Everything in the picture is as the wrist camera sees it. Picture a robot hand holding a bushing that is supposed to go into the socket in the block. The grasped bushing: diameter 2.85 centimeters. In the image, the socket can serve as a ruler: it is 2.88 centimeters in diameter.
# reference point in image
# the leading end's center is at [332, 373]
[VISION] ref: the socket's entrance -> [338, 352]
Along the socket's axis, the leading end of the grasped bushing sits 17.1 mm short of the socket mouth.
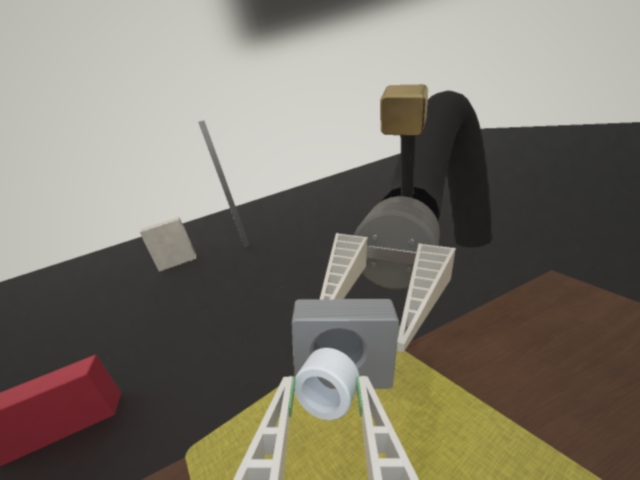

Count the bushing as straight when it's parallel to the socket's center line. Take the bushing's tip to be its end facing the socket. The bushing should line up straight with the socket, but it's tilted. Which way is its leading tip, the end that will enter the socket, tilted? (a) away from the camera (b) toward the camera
a
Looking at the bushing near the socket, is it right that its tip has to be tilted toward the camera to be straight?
Yes
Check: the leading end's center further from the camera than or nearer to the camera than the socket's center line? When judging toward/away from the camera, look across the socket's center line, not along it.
Nearer
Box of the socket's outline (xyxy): [313, 331, 364, 372]
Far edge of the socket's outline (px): [339, 372]
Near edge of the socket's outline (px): [337, 331]
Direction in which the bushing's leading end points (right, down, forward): [0.35, -0.24, 0.90]
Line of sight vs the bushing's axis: 42 degrees
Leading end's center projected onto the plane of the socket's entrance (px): [331, 350]
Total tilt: 22 degrees
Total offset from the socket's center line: 4 mm
